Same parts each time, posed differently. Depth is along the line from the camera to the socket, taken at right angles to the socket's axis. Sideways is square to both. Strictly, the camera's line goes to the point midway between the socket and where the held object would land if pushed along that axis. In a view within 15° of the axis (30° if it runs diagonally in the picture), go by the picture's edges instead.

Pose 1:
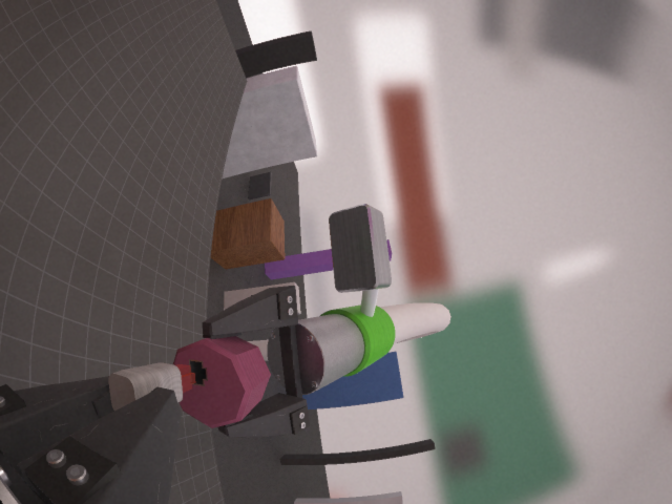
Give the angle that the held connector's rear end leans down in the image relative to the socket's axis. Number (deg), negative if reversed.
0
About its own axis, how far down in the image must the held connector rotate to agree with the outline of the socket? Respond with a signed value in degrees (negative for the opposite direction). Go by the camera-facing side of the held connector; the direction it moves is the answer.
0
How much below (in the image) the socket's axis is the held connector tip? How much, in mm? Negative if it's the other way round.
-0.1
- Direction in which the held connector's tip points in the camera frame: [-0.02, 0.24, 0.97]

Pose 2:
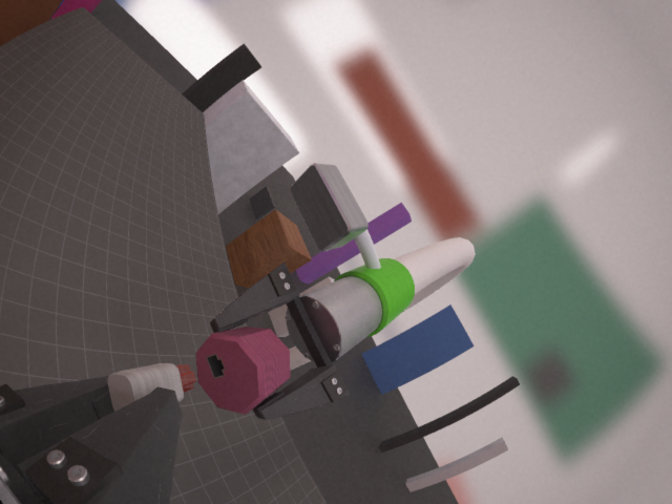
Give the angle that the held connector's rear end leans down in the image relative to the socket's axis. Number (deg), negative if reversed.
0
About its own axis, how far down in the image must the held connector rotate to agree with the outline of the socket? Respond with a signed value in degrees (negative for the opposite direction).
-13
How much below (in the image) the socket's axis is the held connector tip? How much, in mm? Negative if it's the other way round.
0.0
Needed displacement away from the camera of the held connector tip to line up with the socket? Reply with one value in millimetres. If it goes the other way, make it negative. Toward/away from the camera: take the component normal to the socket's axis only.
1.8
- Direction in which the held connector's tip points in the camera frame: [-0.01, 0.24, 0.97]

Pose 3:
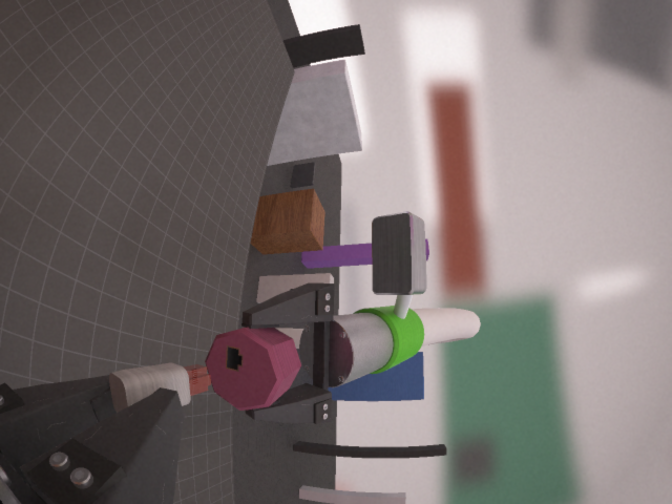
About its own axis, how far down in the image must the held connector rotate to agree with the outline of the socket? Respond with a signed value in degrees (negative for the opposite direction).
4
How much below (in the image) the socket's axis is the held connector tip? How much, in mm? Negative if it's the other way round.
4.3
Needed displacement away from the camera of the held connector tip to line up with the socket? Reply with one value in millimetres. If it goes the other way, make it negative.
-2.3
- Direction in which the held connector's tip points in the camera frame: [0.27, 0.19, 0.95]

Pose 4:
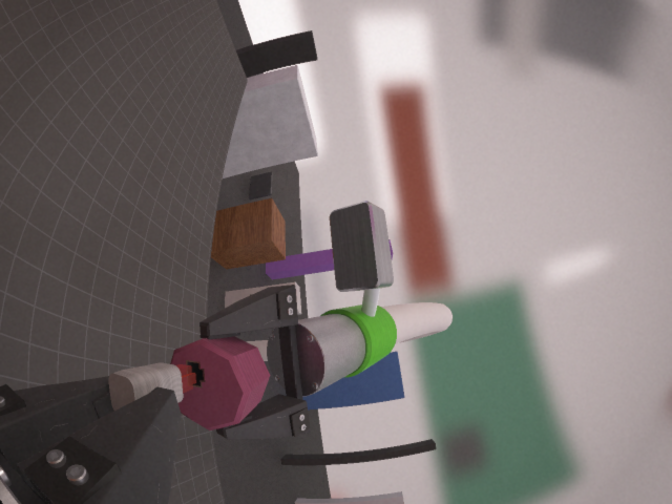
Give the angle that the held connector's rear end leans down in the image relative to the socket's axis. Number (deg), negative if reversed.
0
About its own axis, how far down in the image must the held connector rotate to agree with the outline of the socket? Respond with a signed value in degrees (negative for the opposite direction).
0
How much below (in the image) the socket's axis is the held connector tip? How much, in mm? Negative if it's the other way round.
0.0
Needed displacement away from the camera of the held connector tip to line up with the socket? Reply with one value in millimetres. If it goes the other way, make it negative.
0.0
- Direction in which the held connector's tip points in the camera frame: [-0.01, 0.24, 0.97]

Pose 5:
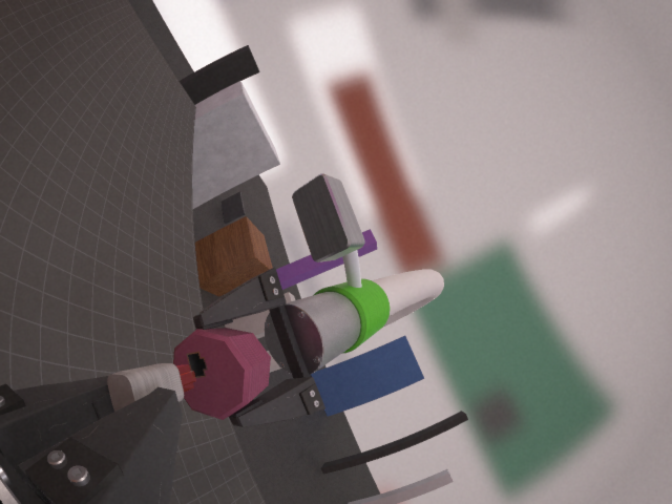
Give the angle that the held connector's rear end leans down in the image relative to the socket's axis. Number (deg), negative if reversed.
0
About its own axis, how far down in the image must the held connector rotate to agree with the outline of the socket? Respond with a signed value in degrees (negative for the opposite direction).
-5
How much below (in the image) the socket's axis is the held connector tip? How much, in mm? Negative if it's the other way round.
4.0
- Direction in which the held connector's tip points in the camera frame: [-0.01, 0.24, 0.97]

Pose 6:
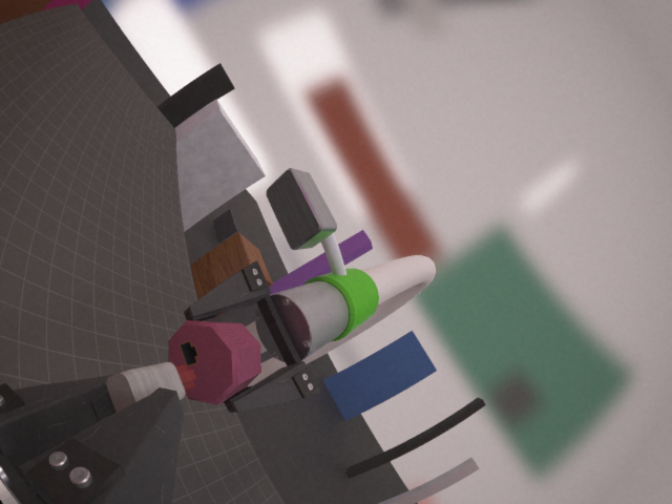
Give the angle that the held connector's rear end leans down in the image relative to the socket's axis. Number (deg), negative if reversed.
2
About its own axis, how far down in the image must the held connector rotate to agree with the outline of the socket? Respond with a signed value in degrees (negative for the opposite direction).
0
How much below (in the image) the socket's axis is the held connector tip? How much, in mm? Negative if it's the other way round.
11.4
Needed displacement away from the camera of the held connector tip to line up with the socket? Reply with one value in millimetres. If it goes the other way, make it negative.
7.7
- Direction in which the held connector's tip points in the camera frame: [-0.01, 0.24, 0.97]

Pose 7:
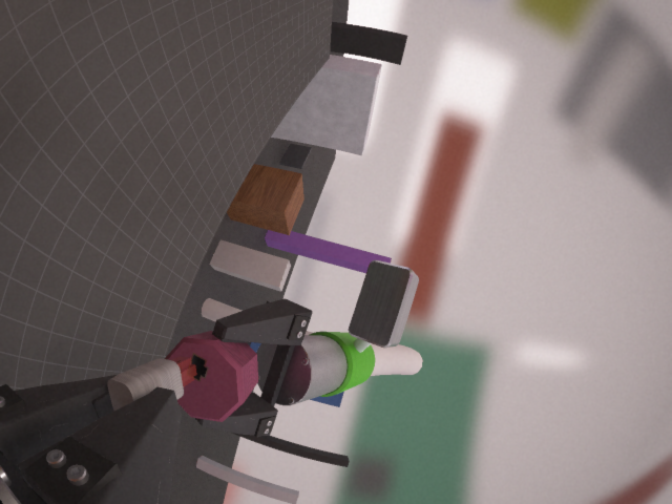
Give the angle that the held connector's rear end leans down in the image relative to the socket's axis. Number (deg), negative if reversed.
1
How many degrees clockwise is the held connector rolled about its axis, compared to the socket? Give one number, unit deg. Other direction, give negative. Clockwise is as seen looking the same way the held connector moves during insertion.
-24
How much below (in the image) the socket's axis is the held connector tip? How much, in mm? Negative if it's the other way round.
-1.9
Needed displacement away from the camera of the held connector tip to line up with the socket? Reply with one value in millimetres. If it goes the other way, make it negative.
2.1
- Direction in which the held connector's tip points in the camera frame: [0.01, 0.10, 0.99]

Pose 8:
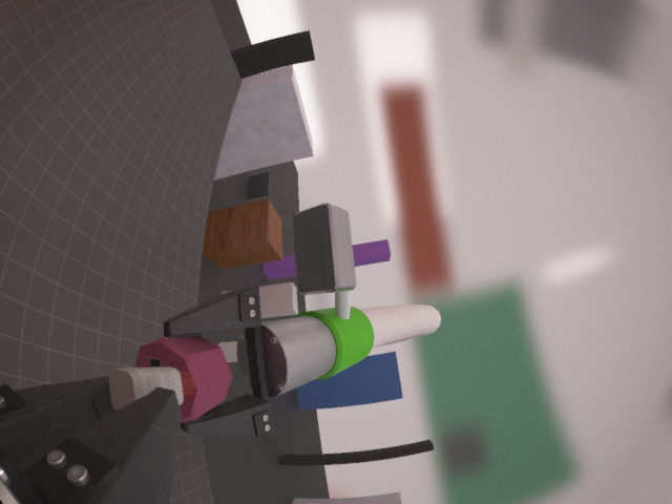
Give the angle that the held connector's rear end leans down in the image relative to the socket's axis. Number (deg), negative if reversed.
-6
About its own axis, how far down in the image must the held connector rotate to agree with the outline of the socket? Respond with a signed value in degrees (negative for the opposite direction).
6
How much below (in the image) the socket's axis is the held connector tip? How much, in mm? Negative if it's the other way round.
10.9
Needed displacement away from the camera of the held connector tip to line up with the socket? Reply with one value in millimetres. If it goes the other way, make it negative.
22.2
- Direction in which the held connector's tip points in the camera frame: [-0.01, 0.35, 0.94]
